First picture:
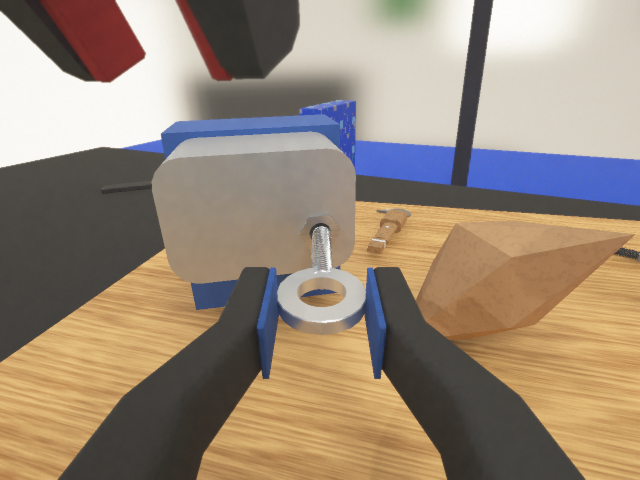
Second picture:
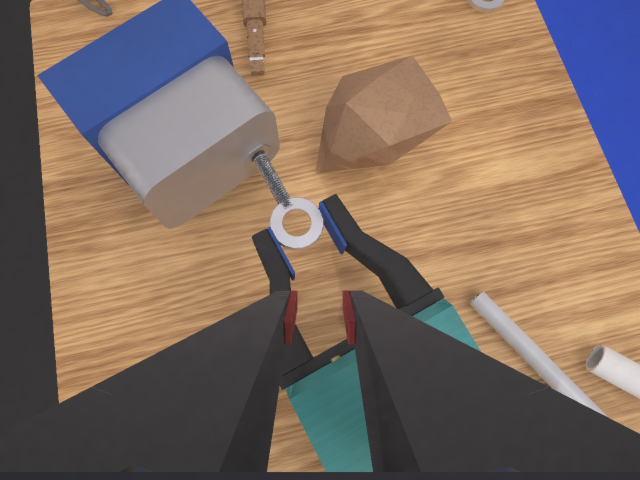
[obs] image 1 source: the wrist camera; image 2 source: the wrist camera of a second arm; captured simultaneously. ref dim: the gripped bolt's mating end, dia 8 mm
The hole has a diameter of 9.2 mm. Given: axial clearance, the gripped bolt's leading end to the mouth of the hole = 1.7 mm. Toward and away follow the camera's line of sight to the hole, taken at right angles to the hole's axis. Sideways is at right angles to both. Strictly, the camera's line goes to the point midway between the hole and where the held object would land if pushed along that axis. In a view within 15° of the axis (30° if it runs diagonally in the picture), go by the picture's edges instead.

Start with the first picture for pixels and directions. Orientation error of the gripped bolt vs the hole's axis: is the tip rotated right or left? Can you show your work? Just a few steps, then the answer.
Tip at x=321, y=234
50 mm back along its center line: x=321, y=312
If it were straight, that would be at x=351, y=303
The difference has a component of 31.2 px left
At about 3.37 px/mm, that's 31.2 / 3.37 = 9.3 mm
Its tail end leans asin(9.3 / 50) = 11° that way, so its tip points right
Final answer: right
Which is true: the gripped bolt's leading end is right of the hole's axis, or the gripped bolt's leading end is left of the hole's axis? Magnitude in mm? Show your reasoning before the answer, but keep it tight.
Tip at x=321, y=234, hole at x=320, y=233
Gap along the axis ≈ 1.7 mm
Pushed straight in, it lands at x=320, y=232
Its miss has a component of 0.7 px right
Scale that way ≈ 2.37 px/mm
Offset = 0.7 / 2.37 = 0.3 mm
Final answer: right, 0.3 mm
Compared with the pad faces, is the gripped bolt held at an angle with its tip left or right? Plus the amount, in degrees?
0°
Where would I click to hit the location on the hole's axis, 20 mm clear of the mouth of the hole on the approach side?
x=329, y=254
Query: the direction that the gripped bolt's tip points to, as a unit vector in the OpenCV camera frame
[0.00, -0.47, 0.89]
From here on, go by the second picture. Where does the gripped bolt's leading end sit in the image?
x=260, y=157
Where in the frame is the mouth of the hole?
x=258, y=156
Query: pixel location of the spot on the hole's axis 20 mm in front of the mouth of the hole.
x=280, y=182
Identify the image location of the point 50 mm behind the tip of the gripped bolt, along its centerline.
x=303, y=235
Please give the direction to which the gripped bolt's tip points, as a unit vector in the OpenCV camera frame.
[-0.48, -0.85, 0.20]
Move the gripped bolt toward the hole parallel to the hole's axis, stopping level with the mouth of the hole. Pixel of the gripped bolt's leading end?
x=258, y=155
